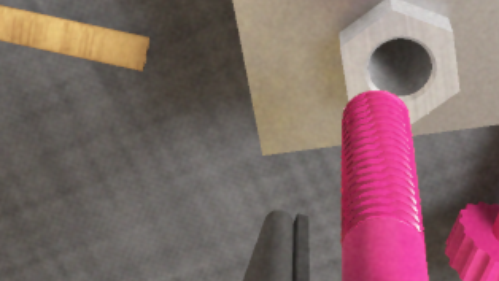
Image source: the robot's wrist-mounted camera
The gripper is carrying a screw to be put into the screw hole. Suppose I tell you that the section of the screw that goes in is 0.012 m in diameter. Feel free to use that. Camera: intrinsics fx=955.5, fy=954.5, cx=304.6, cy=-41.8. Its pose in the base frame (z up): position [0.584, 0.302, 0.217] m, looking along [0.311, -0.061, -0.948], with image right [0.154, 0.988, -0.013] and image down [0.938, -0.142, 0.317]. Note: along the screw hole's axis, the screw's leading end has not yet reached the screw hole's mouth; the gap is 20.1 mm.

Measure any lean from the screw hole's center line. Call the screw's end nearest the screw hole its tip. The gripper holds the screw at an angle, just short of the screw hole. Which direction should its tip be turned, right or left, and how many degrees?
Left, 2.1 degrees
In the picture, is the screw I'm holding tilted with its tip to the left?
No
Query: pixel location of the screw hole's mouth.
[400, 69]
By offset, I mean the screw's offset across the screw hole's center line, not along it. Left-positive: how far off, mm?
5.8 mm
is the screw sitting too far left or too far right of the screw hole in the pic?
too far left
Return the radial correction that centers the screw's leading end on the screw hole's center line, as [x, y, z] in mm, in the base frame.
[1.1, 5.8, 0.0]
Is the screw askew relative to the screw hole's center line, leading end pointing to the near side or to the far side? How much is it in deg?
4.8 degrees to the near side
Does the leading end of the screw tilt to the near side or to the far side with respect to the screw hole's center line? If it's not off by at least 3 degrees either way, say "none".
near side
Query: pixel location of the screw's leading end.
[375, 117]
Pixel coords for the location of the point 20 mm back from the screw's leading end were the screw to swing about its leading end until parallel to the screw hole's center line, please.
[382, 179]
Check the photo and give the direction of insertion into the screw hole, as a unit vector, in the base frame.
[0.00, 0.00, -1.00]
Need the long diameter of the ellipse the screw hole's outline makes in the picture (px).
64
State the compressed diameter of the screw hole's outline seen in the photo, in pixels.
58
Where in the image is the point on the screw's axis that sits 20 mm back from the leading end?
[379, 189]
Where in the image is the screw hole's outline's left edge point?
[368, 74]
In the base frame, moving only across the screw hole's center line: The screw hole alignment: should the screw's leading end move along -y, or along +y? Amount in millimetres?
5.8 mm +y
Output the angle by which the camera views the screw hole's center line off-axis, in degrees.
25.5
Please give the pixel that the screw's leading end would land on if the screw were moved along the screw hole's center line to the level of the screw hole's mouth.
[369, 68]
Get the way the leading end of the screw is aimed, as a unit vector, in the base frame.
[-0.08, 0.04, -1.00]
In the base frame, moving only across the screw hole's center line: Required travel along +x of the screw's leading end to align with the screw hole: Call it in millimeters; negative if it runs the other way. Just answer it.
1.1
